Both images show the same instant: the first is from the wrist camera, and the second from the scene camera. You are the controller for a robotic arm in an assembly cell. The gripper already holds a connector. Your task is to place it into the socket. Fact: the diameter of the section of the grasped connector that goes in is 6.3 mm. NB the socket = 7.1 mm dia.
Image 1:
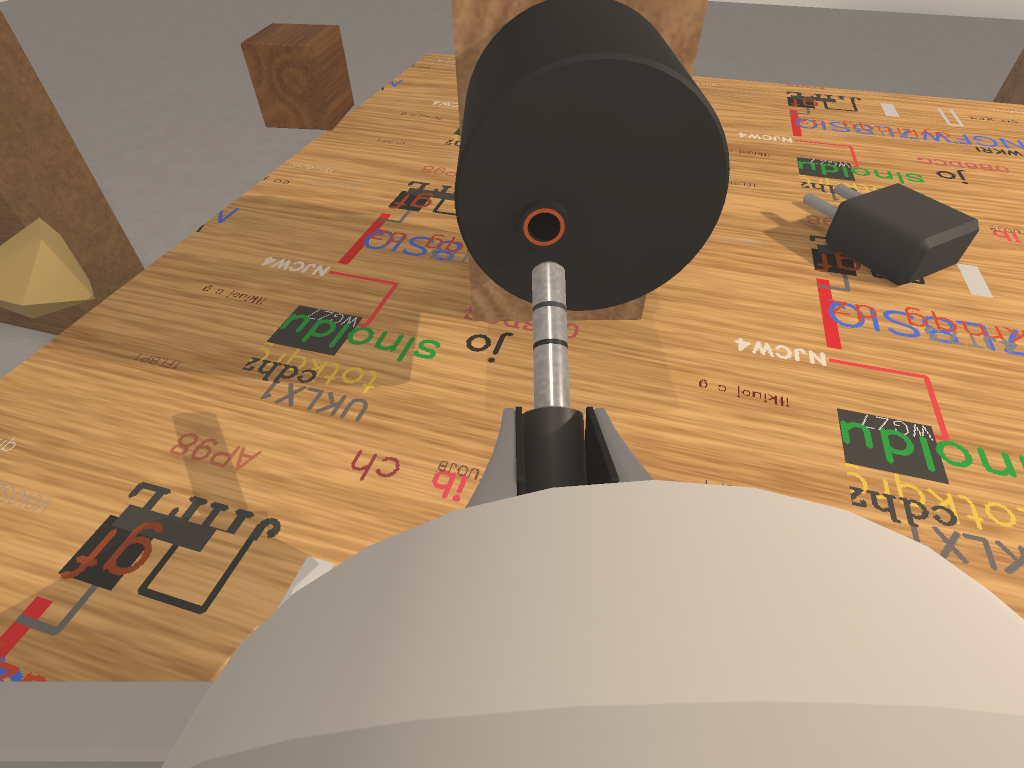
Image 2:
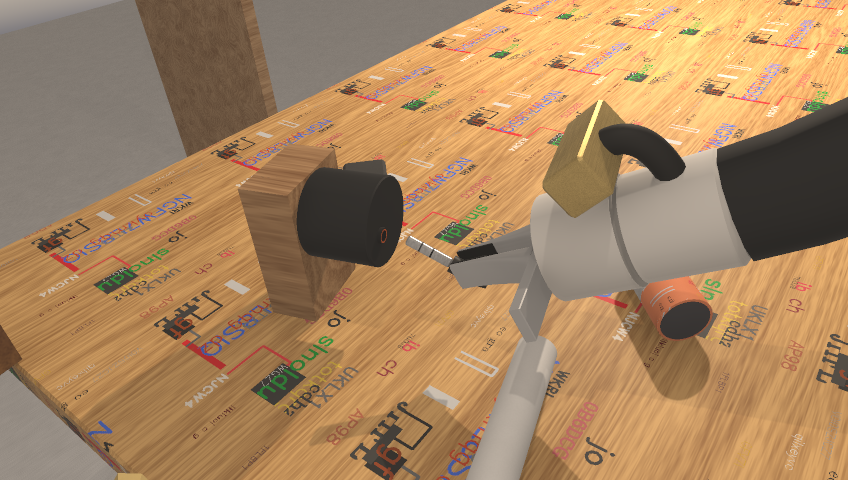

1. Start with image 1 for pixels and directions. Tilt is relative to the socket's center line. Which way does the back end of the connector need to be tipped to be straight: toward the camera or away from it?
The back end needs to be tipped toward the camera.

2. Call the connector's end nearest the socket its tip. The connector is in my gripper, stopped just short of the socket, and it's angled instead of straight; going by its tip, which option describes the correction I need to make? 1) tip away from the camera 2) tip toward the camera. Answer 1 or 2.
1

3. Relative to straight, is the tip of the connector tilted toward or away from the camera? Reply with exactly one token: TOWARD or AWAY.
TOWARD

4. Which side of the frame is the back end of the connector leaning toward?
Left

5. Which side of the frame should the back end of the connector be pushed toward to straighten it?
Right
